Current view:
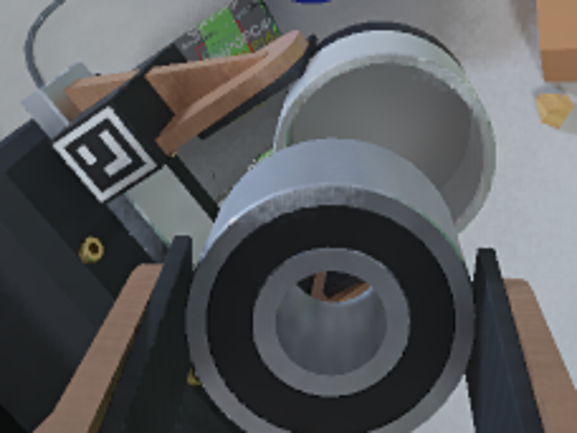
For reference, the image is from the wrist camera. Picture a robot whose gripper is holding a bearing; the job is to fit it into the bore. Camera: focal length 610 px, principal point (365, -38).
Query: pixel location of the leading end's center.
(334, 258)
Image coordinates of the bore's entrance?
(385, 161)
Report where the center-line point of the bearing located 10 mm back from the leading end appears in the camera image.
(332, 301)
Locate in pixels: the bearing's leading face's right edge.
(458, 253)
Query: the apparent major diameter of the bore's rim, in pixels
199
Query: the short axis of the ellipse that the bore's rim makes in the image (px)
185
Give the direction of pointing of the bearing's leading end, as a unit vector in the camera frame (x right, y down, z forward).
[-0.02, -0.10, 0.99]
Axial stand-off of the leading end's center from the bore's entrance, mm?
24.6 mm
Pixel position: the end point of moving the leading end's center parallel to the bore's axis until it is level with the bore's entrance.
(338, 175)
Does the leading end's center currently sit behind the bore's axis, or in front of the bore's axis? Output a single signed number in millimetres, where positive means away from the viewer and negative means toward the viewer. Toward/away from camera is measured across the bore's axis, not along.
2.7
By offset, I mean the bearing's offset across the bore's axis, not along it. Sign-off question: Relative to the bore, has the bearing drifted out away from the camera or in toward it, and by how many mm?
Out away from the camera, 2.7 mm
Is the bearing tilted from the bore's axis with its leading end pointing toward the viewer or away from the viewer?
away
